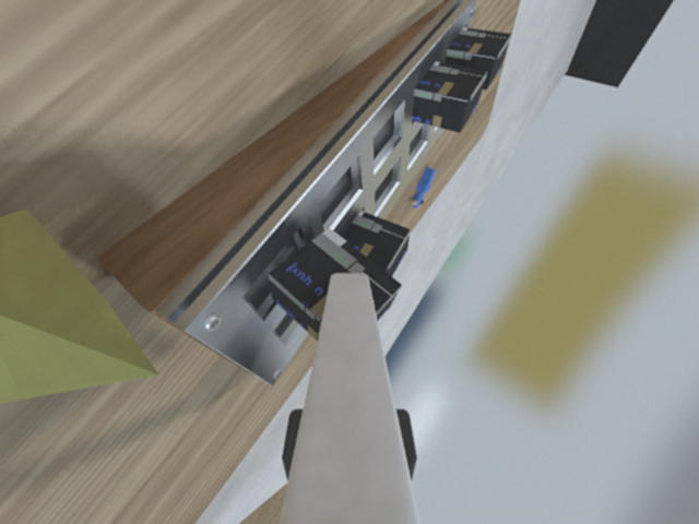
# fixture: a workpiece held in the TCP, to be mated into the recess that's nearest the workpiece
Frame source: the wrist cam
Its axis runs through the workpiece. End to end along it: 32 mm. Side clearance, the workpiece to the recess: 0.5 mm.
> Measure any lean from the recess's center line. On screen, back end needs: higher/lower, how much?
Higher, 13°
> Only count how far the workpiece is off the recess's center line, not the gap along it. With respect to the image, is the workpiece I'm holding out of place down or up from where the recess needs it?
up
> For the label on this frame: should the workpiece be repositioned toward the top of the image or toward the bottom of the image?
Bottom
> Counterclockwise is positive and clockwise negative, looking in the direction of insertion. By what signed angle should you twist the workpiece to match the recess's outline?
+10°
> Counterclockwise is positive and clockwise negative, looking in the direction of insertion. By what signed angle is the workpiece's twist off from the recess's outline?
-10°
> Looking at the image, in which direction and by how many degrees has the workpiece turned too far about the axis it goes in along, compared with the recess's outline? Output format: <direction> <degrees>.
clockwise 10
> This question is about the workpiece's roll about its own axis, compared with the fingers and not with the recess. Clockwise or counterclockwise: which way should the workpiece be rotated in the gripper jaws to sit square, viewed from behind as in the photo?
Counterclockwise
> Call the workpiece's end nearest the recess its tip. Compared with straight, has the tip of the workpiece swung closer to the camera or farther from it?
closer
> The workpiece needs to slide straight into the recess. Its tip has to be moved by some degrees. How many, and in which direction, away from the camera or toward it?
4 degrees, away from the camera.
